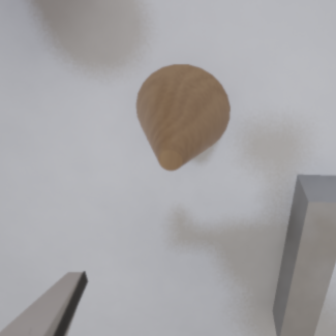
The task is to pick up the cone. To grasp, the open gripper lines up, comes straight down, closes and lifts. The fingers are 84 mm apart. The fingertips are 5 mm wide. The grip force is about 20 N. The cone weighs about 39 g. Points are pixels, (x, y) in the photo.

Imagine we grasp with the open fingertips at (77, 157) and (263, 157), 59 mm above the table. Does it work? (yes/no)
yes
